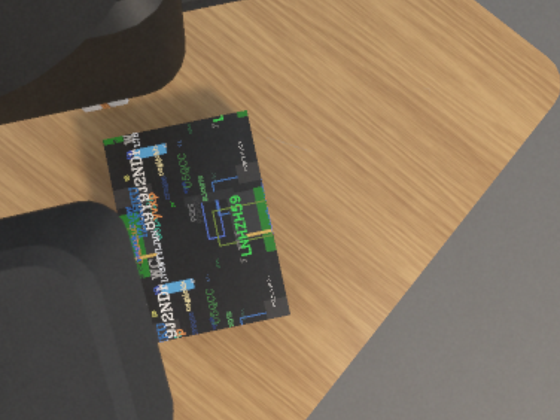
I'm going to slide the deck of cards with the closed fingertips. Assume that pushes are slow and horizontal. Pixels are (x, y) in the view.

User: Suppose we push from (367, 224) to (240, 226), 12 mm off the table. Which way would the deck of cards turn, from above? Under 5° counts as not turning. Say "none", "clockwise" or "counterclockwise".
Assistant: none
